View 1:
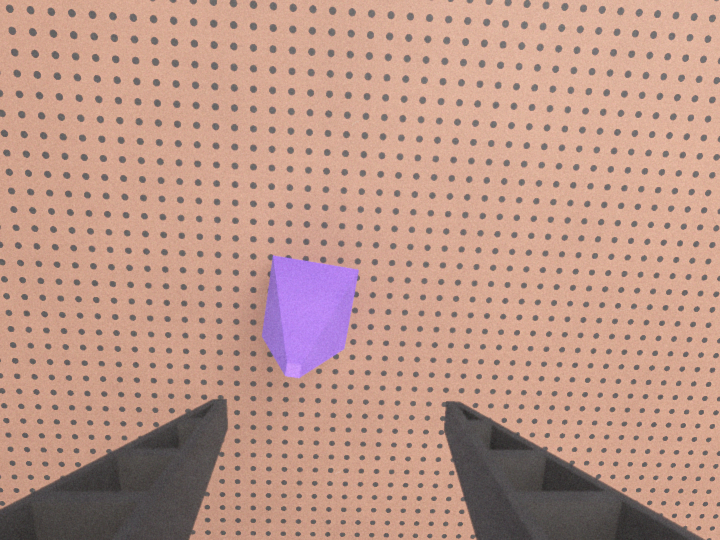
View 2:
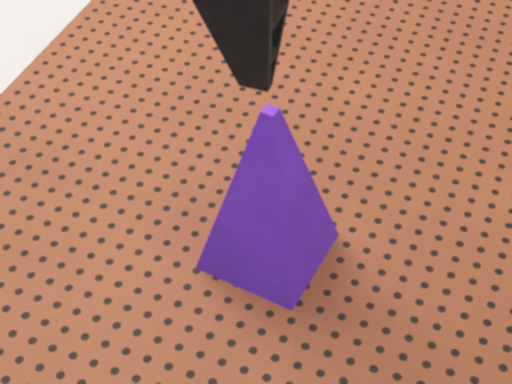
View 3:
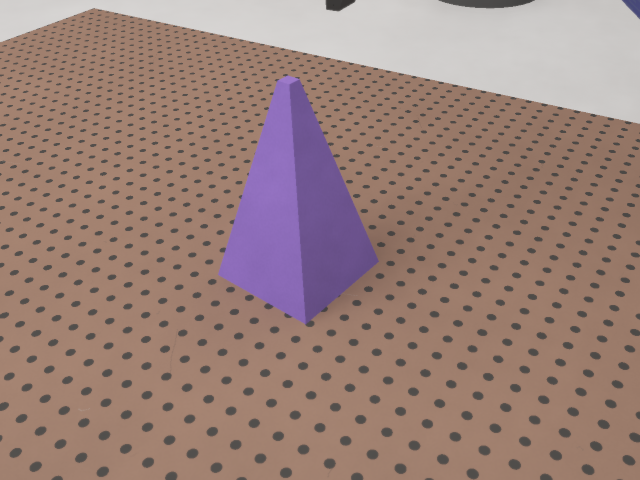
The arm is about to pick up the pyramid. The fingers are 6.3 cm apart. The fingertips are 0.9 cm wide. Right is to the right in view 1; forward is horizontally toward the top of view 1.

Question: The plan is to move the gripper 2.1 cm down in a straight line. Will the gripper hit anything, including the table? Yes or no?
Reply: No
